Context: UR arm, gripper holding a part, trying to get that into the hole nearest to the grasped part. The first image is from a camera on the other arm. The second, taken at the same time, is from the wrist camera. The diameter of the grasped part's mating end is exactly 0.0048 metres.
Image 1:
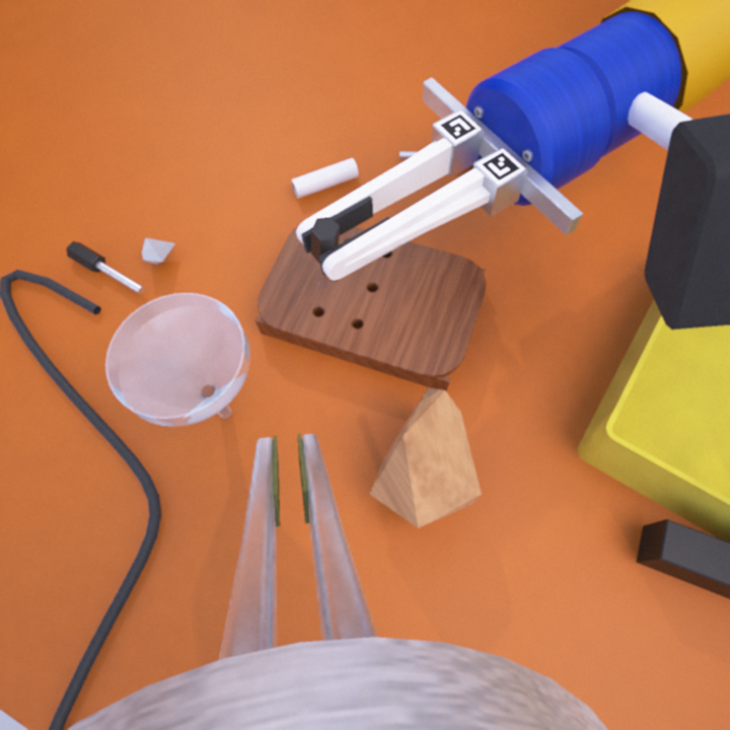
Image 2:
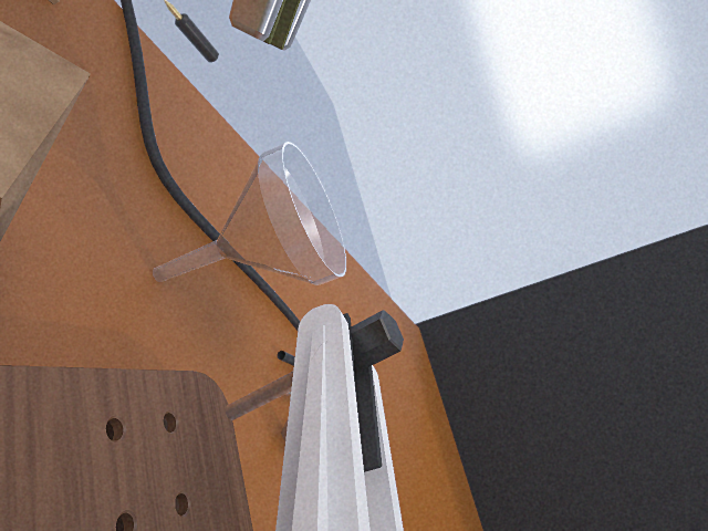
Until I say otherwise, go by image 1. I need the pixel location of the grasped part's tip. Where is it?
[323, 284]
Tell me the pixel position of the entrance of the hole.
[318, 311]
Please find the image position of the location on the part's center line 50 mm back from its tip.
[325, 237]
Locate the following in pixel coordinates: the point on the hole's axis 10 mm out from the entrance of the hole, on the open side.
[316, 302]
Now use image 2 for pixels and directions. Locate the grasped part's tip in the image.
[231, 412]
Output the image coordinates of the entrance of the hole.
[171, 422]
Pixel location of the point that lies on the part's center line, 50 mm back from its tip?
[369, 341]
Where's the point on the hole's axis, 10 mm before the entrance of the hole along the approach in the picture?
[197, 413]
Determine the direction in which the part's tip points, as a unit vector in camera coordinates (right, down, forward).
[-0.82, 0.48, 0.31]
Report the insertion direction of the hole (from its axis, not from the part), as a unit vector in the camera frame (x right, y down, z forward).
[-0.92, 0.35, 0.20]
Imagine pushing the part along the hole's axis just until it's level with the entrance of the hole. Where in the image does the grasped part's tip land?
[164, 434]
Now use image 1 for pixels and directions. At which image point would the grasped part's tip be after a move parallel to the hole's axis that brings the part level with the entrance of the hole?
[327, 308]
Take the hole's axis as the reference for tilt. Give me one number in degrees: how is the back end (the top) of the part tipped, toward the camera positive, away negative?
+10°
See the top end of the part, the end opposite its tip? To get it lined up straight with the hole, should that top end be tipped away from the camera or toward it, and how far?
Away from the camera, 10 degrees.
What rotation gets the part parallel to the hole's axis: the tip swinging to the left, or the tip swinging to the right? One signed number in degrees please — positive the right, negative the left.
5
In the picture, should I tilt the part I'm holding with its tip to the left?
No
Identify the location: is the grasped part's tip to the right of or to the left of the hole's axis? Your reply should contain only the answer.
right
